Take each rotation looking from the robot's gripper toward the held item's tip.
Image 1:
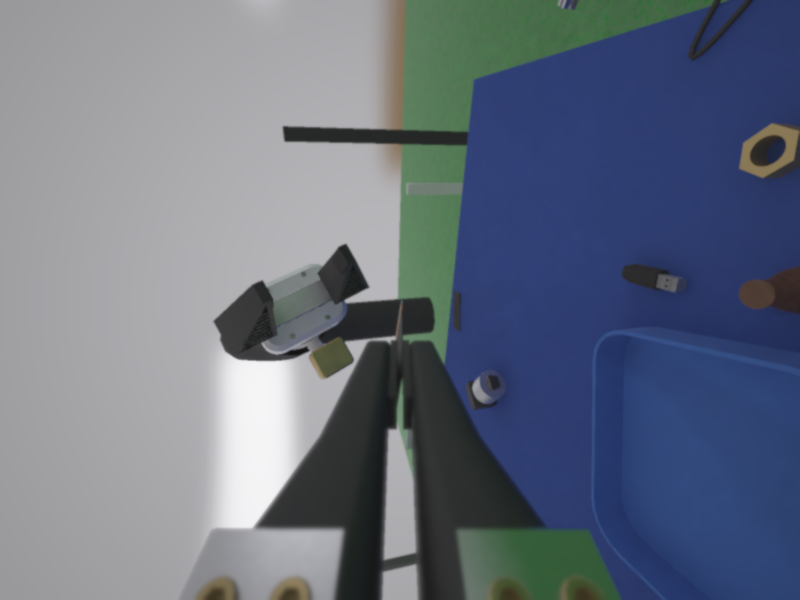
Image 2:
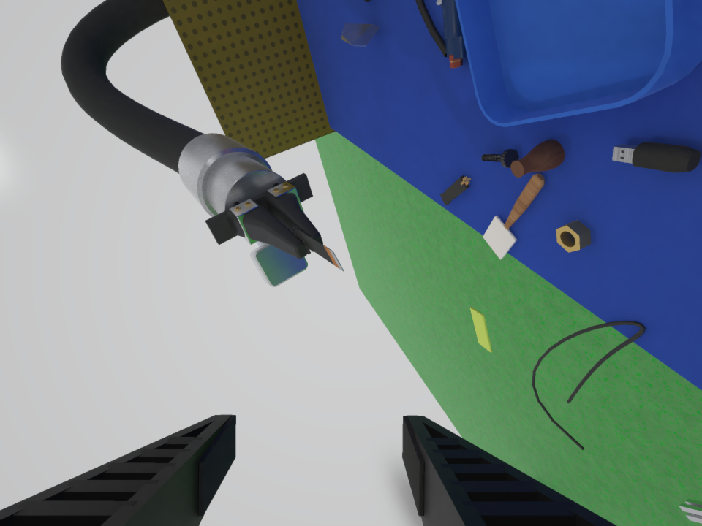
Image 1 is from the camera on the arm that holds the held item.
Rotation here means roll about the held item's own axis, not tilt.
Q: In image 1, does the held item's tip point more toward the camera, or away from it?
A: away

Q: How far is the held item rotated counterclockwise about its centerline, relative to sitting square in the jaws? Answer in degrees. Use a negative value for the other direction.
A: -8

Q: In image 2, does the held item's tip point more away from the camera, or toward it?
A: toward
